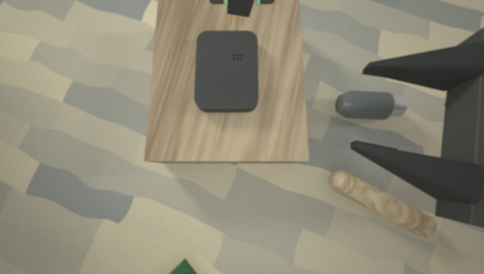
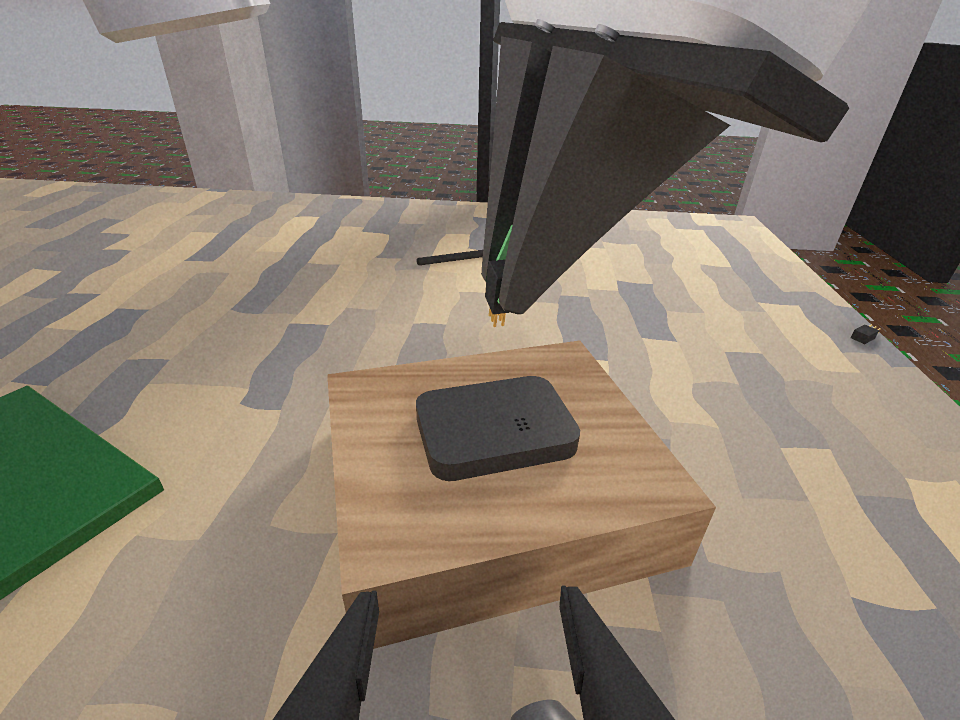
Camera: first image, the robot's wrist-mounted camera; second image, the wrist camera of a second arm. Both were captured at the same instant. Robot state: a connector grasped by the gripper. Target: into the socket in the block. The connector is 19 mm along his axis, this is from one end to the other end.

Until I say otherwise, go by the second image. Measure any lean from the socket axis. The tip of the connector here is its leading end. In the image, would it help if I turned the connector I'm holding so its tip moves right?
Yes
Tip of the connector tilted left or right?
Left
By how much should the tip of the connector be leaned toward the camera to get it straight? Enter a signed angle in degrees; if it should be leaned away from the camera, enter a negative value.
11°
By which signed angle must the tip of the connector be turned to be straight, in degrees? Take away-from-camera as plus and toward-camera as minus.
-11°
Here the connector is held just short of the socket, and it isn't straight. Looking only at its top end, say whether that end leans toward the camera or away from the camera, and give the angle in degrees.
Toward the camera, 11°
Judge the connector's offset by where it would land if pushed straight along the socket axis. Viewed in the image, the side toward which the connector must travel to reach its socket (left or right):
Right
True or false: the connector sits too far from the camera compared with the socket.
False
